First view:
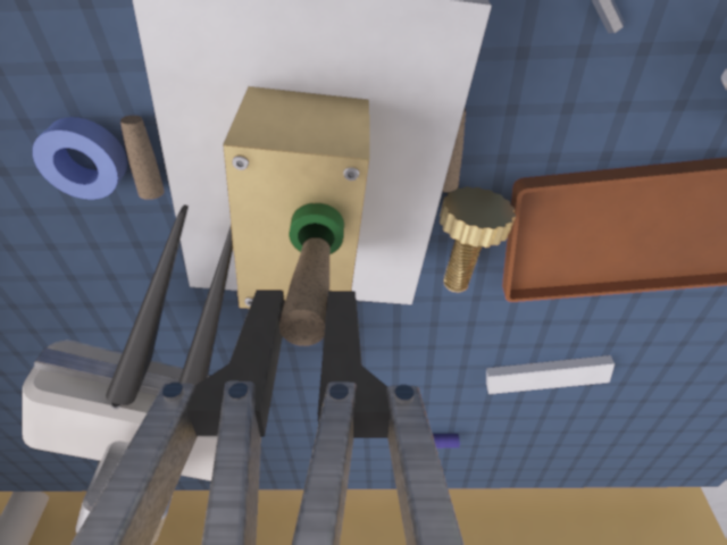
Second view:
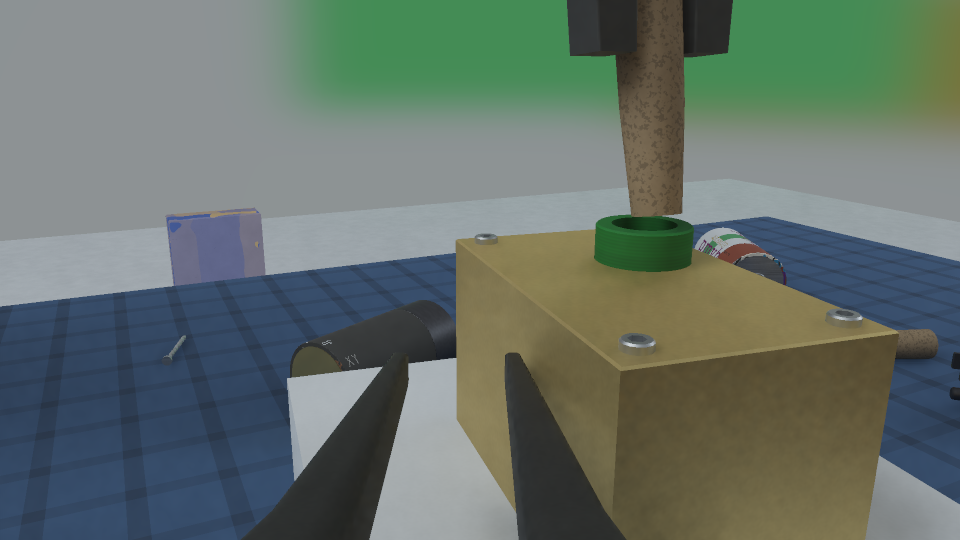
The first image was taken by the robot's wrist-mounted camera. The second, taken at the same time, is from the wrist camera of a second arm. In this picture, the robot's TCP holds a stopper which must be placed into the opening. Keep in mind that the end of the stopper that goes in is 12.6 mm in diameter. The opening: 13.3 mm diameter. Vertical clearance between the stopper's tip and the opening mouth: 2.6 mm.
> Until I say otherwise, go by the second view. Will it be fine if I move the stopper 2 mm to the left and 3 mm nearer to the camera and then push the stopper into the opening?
Not yet. That move goes the wrong way. Swing the stopper's rear end 6.3° to the right and 8.1° nearer to the camera, pivoting on its tip. Shift the stopper 2 mm to the left and 3 mm further from the camera. Then guide it straight in.
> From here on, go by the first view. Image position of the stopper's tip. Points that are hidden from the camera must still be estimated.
(316, 250)
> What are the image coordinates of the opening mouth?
(316, 237)
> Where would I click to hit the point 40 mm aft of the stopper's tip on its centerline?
(303, 321)
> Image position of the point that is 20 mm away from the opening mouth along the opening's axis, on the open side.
(311, 276)
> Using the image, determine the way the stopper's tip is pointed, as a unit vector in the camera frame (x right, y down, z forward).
[0.01, -0.55, 0.83]
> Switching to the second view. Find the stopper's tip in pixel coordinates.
(656, 214)
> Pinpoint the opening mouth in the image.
(644, 223)
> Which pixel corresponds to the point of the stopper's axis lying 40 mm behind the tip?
(647, 7)
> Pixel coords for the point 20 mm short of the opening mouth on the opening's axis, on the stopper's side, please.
(650, 124)
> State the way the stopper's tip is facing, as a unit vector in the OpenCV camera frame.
[0.07, 0.99, 0.11]
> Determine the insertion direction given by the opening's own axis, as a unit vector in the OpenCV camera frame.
[0.00, 0.96, 0.27]
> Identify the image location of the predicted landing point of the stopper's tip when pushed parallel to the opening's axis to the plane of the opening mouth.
(655, 227)
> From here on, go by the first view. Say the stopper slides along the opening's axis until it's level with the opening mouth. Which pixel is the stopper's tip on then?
(316, 245)
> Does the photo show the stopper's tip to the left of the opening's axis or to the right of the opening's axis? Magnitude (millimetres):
Right, 1 mm
